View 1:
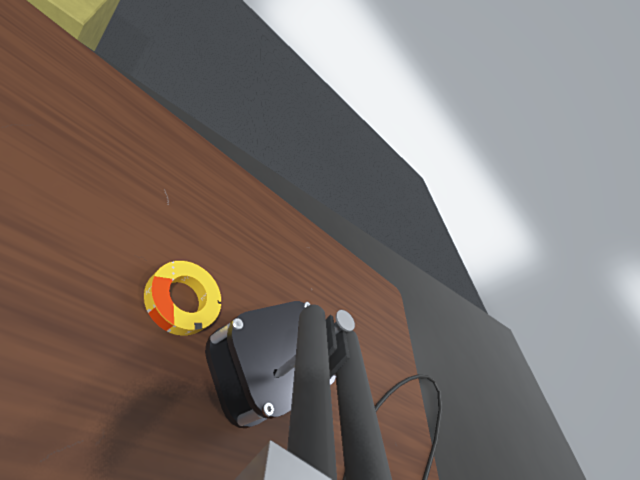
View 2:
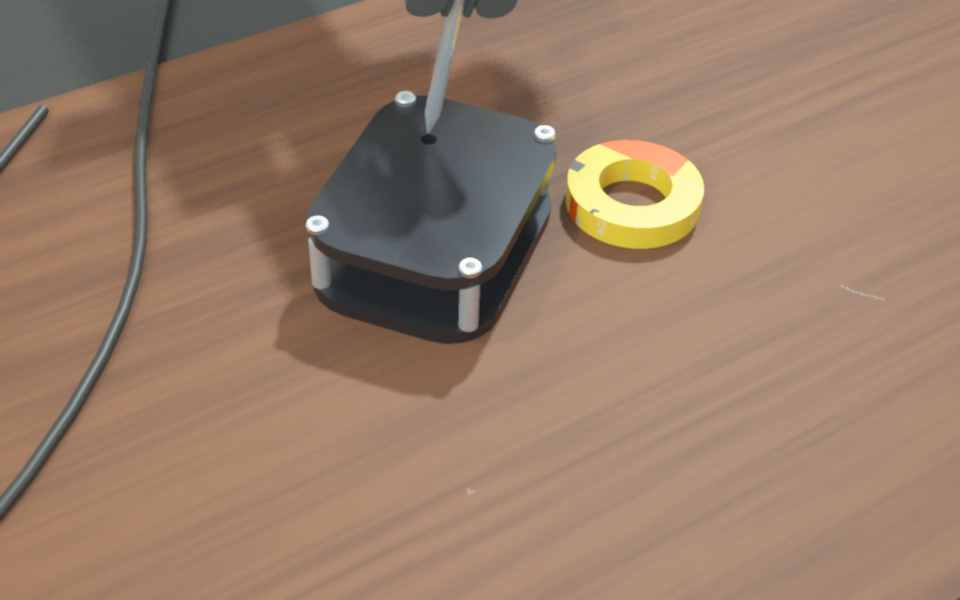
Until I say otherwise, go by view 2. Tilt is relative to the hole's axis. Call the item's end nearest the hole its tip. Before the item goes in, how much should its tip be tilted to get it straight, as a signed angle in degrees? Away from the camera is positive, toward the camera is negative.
+2°
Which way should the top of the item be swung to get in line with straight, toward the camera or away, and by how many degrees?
Toward the camera, 2°
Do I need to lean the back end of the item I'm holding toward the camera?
Yes.
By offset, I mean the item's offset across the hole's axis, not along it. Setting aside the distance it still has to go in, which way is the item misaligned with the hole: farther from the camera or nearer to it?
Farther
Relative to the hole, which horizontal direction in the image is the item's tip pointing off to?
Left
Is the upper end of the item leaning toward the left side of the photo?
No
